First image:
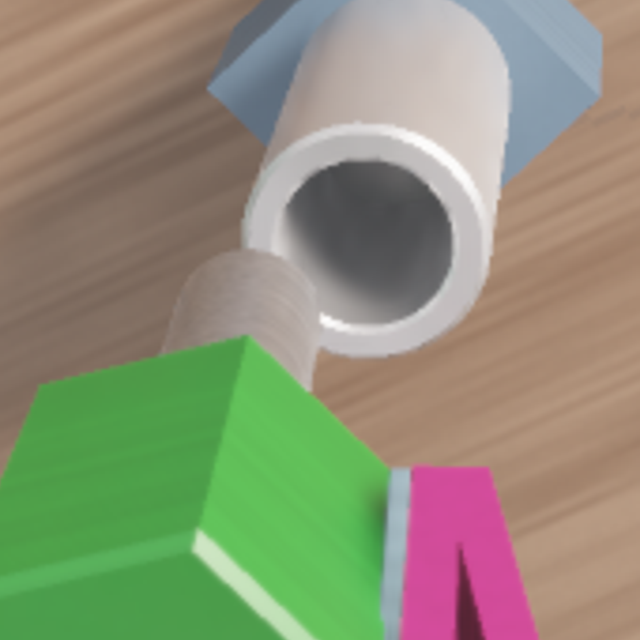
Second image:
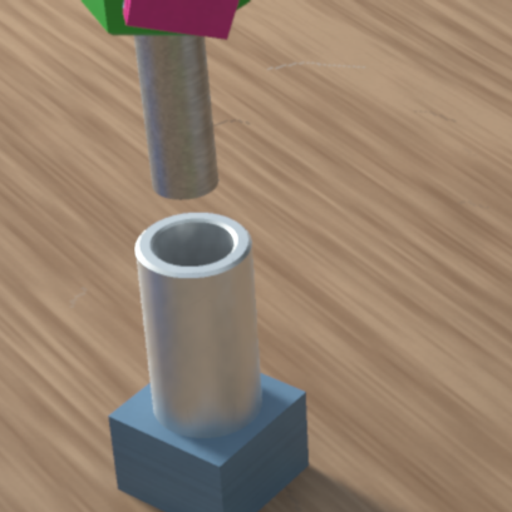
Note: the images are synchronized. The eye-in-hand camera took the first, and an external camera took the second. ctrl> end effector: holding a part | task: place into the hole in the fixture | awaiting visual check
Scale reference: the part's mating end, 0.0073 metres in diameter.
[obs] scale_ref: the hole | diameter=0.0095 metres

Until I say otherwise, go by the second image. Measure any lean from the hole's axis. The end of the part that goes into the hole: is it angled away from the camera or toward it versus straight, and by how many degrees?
Toward the camera, 2°
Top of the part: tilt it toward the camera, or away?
Toward
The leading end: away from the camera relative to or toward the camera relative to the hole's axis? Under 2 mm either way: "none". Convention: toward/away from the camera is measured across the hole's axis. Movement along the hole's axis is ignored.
Toward
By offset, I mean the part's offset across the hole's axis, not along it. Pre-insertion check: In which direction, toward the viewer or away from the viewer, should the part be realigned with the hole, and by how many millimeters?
Away from the viewer, 4.7 mm
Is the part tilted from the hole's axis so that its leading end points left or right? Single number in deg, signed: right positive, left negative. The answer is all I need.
1
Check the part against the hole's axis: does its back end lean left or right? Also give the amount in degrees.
Left, 1 degree
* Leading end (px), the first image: [248, 319]
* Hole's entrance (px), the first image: [365, 245]
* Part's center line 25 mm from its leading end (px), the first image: [183, 571]
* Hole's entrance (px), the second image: [193, 242]
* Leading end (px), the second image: [185, 182]
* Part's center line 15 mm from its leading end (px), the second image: [171, 58]
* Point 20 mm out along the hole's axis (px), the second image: [180, 87]
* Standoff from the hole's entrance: 10.9 mm
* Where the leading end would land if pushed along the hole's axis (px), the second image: [192, 265]
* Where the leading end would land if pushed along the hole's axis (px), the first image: [277, 232]
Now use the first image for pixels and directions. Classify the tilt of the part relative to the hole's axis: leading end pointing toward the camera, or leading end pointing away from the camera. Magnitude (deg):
Away, 1 degree
